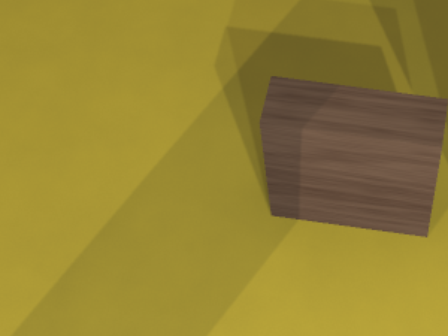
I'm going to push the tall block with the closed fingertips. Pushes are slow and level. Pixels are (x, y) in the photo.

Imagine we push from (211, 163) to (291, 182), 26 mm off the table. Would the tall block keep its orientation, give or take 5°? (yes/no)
no
